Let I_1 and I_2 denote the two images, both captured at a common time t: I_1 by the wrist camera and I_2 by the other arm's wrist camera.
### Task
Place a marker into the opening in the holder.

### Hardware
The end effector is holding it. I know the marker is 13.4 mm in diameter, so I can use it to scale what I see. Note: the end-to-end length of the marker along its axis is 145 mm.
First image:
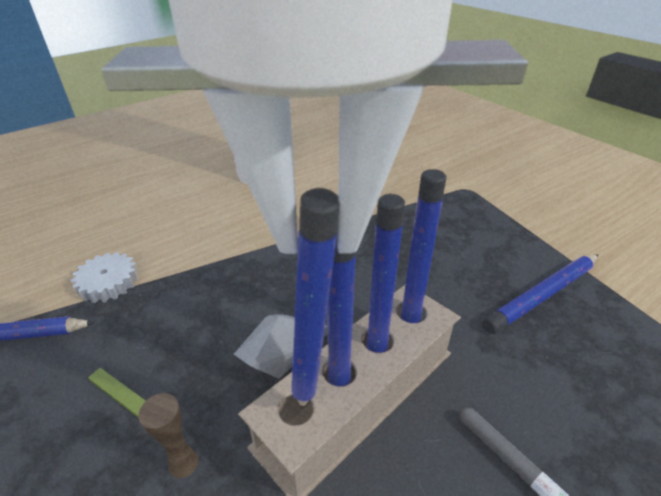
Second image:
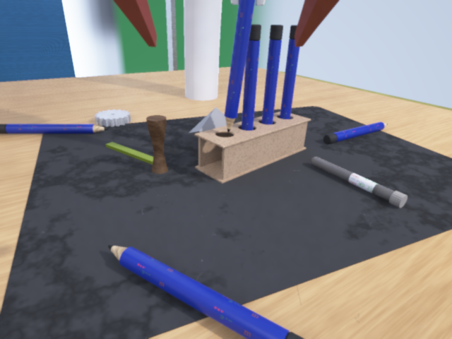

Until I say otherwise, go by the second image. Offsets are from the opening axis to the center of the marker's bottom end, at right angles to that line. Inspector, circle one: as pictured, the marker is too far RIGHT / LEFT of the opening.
Right
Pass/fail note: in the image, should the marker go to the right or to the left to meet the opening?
To the left
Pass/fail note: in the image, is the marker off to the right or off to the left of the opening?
Off to the right
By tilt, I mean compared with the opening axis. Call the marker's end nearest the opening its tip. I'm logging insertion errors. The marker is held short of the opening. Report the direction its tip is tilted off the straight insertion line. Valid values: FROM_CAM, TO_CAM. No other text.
FROM_CAM
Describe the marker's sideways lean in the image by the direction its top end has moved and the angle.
Right, 5.2°
